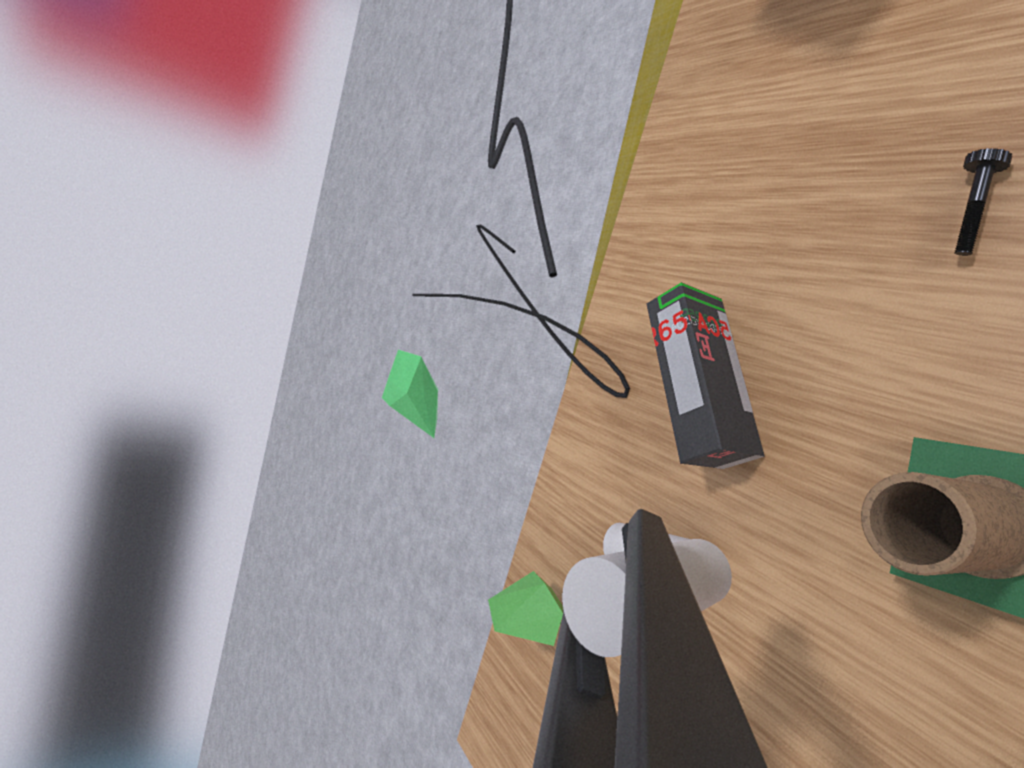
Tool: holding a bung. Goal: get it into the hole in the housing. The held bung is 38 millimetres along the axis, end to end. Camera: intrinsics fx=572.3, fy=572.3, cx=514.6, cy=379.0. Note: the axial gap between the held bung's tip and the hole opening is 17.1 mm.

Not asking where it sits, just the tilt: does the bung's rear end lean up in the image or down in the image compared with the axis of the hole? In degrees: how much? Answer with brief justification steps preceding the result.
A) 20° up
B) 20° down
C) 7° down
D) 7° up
Tip at (700, 571)
30 mm back along its center line: (625, 597)
If it were straight, that would be at (602, 576)
The difference has a component of 20.4 px down in the image
At about 5.76 px/mm, that's 20.4 / 5.76 = 3.5 mm
Its rear end leans asin(3.5 / 30) = 7° that way, so its tip points up in the image
Answer: C
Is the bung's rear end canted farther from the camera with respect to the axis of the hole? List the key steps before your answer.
Tip at (700, 571)
30 mm back along its center line: (625, 597)
If it were straight, that would be at (602, 576)
The difference has a component of 19.3 px closer to the camera
At about 3.95 px/mm, that's 19.3 / 3.95 = 4.9 mm
Its rear end leans asin(4.9 / 30) = 9° that way, so its tip points farther from the camera
Answer: no
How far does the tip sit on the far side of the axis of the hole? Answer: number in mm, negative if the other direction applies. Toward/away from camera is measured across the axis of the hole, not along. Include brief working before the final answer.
Tip at (700, 571), hole at (913, 522)
Gap along the axis ≈ 17.1 mm
Pushed straight in, it lands at (745, 569)
Its miss has a component of 173.5 px farther from the camera
Scale that way ≈ 4.71 px/mm
Offset = 173.5 / 4.71 = 36.8 mm
Answer: 36.8
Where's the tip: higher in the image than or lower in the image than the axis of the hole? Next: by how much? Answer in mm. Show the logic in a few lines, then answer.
Tip at (700, 571), hole at (913, 522)
Gap along the axis ≈ 17.1 mm
Pushed straight in, it lands at (745, 569)
Its miss has a component of 43.9 px down in the image
Scale that way ≈ 4.95 px/mm
Offset = 43.9 / 4.95 = 8.9 mm
Answer: lower, 8.9 mm
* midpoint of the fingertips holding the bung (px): (609, 560)
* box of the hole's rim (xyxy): [869, 481, 963, 565]
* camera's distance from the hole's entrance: 13.6 cm
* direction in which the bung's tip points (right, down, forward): [0.69, 0.09, 0.72]
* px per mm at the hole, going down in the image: 5.5
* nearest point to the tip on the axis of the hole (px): (874, 520)
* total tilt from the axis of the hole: 12°
